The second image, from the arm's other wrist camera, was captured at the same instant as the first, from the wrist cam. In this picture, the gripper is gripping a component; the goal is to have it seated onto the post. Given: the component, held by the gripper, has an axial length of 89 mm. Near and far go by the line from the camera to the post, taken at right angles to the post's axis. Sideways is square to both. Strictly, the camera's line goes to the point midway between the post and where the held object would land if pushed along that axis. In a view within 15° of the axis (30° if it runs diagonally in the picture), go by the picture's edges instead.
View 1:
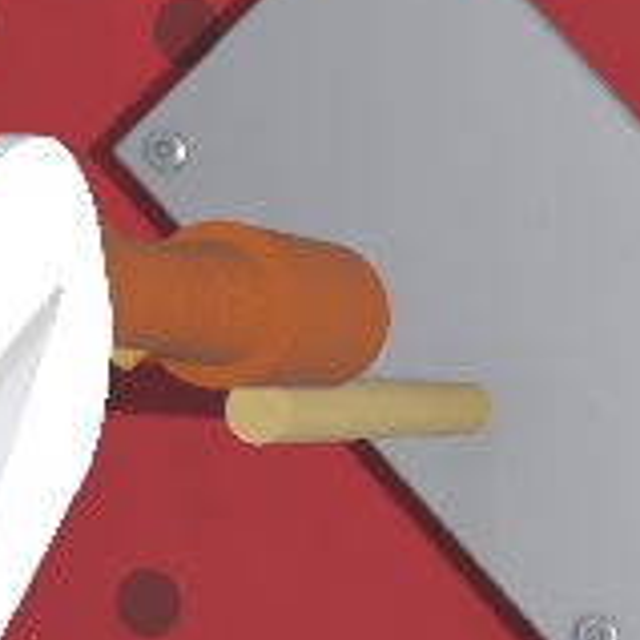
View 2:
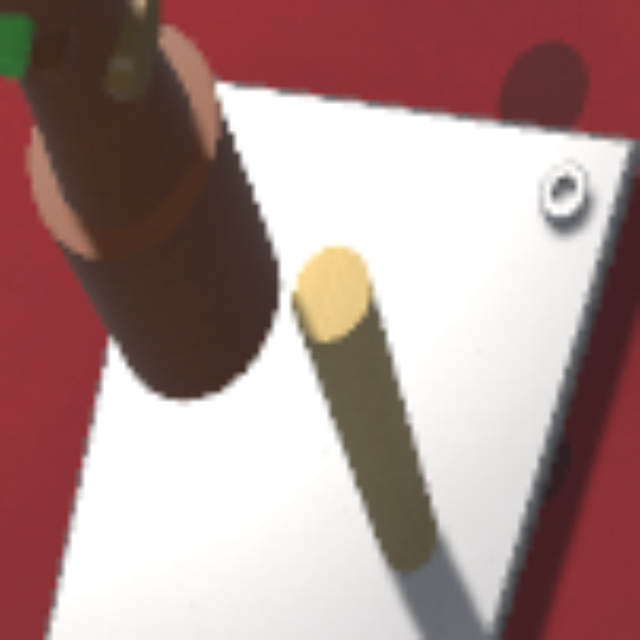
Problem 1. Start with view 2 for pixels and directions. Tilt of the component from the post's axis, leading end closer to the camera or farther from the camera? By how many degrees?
closer, 2 degrees

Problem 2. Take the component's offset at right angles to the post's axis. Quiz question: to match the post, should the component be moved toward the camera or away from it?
Toward it

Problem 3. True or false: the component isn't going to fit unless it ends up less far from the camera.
True

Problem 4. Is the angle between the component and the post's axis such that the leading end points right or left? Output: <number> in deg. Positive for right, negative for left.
0

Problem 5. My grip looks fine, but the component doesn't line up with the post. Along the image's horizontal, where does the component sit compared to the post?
To the left of it.

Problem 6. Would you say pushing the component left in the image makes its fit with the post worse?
Yes
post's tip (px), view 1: (257, 410)
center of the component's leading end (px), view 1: (319, 315)
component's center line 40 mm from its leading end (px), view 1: (131, 294)
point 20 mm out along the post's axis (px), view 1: (158, 411)
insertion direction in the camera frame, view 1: [0.17, -0.03, 0.99]
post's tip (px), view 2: (331, 293)
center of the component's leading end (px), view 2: (197, 303)
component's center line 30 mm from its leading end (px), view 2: (98, 91)
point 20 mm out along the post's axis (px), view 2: (291, 169)
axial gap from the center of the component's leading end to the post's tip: 0.4 mm
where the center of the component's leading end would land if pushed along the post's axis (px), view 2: (198, 305)
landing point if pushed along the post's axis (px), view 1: (321, 315)
